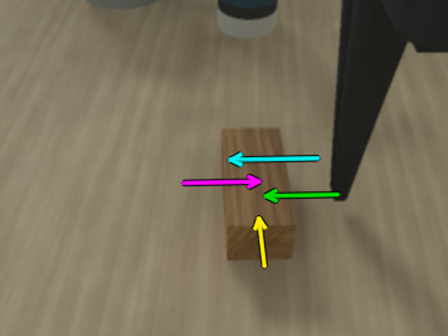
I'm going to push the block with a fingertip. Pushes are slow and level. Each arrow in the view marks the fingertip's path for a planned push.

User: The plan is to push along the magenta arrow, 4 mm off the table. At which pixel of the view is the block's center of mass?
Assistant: [254, 190]

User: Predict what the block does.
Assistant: It slides, and turns clockwise by about 30° (seen from above).
